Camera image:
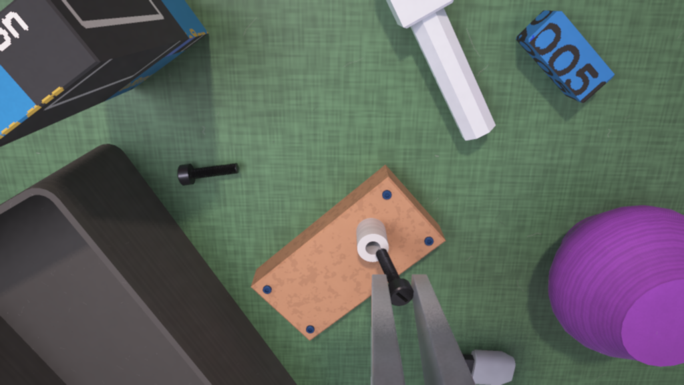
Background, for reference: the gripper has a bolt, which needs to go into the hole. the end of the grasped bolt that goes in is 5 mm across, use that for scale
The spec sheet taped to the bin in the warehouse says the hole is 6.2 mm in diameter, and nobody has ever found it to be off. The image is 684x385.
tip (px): [381, 252]
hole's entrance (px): [373, 248]
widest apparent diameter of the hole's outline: 15 px
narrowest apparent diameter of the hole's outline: 13 px
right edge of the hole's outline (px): [380, 247]
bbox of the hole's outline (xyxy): [365, 241, 380, 254]
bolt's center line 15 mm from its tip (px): [392, 277]
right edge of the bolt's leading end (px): [386, 251]
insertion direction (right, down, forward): [0.00, -0.37, 0.93]
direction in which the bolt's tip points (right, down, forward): [-0.23, -0.52, 0.82]
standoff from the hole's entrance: 3.8 mm
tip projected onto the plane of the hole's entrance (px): [380, 248]
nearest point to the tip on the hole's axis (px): [373, 252]

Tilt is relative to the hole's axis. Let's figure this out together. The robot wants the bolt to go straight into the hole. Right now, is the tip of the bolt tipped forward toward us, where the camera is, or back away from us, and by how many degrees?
Forward toward us, 13 degrees.

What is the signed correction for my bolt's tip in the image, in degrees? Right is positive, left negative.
11°

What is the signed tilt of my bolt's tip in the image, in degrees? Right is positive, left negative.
-11°
